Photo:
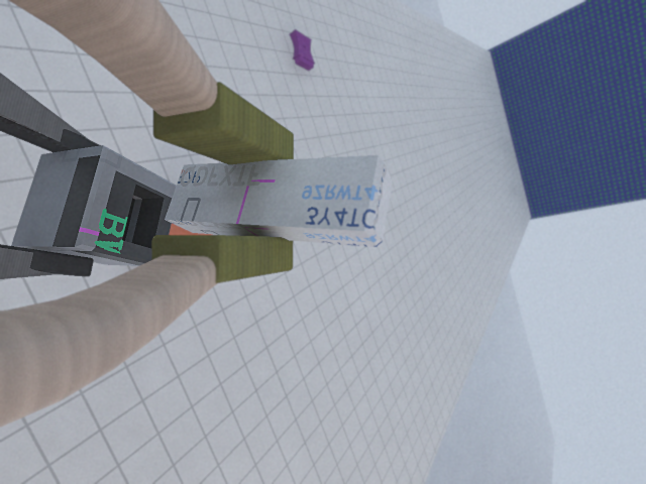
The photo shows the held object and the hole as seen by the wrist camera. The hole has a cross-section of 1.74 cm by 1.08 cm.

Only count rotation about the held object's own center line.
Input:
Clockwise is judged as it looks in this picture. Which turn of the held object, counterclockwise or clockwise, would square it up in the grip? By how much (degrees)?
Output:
Counterclockwise, 19°

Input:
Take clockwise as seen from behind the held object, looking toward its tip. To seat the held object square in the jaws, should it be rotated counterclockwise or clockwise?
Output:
Counterclockwise
